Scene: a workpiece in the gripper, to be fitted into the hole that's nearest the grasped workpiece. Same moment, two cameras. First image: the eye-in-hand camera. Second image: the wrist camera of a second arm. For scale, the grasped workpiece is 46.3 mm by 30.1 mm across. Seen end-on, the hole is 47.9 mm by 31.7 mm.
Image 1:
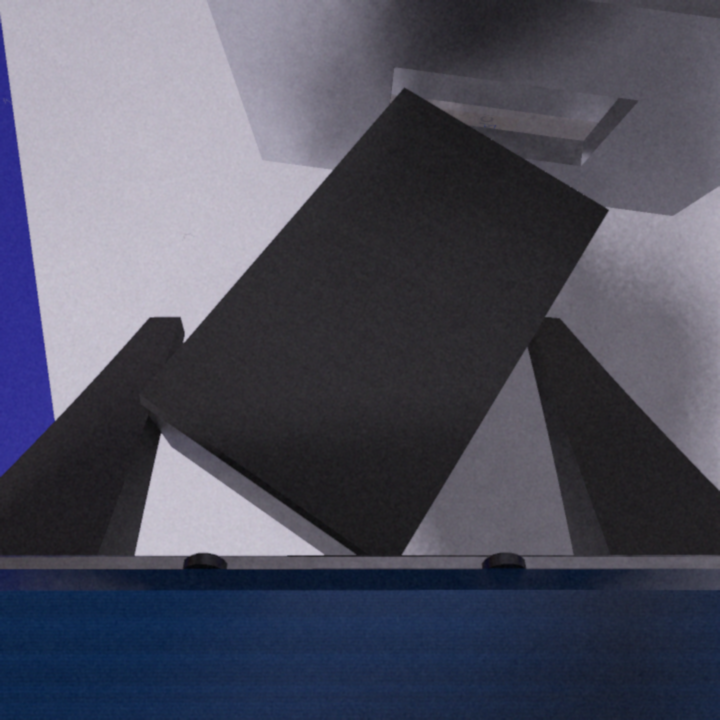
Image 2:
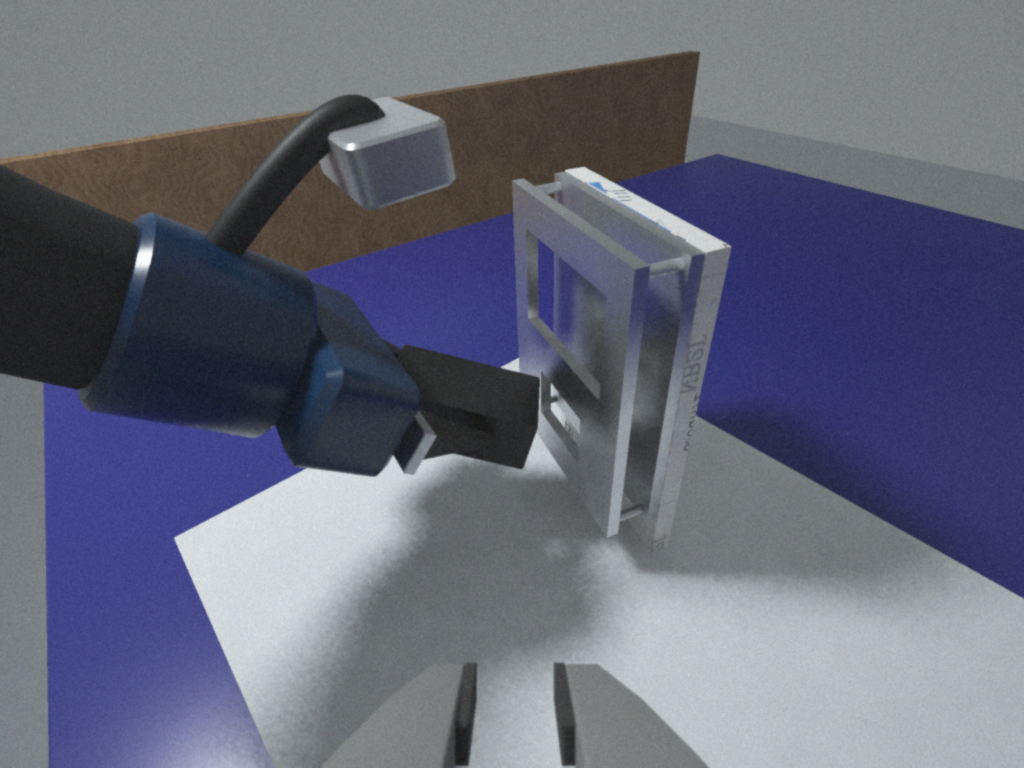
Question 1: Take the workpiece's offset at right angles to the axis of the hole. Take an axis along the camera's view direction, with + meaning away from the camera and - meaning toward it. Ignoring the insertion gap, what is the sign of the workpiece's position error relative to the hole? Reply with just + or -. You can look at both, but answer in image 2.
+
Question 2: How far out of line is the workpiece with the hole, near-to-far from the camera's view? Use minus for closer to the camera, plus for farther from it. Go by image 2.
+0.8 mm
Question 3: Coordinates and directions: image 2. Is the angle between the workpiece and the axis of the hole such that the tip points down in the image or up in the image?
Down
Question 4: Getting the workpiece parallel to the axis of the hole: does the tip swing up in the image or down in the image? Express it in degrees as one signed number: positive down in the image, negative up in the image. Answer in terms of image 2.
-30
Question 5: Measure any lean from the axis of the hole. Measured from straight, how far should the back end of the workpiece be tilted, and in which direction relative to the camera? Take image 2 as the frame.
8°, toward the camera
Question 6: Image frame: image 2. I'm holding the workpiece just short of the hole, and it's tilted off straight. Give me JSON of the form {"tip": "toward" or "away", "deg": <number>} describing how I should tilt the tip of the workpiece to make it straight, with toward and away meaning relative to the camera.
{"tip": "away", "deg": 8}
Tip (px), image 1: [484, 191]
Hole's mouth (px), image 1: [497, 122]
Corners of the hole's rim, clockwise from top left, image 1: [393, 67], [639, 100], [580, 166], [385, 139]
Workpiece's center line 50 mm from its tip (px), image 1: [357, 367]
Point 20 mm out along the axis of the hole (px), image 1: [487, 210]
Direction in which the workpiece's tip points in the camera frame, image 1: [0.55, -0.76, 0.36]
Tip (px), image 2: [532, 422]
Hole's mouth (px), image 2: [558, 415]
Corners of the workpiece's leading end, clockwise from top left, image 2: [540, 379], [538, 427], [523, 467], [527, 417]
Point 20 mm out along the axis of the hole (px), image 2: [526, 425]
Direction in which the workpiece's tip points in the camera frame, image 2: [0.97, 0.24, 0.09]
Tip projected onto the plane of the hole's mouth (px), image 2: [557, 414]
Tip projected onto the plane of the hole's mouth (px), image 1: [492, 121]
